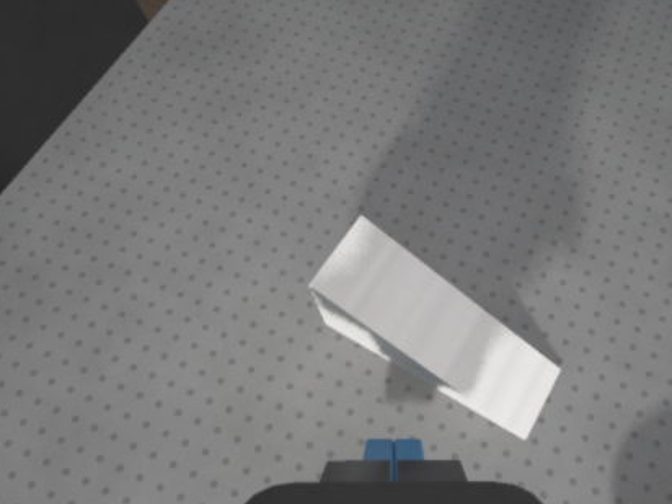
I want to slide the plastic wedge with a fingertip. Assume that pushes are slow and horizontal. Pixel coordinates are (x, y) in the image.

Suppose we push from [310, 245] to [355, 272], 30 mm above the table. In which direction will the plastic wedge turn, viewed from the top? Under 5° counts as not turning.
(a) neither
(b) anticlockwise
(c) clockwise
a
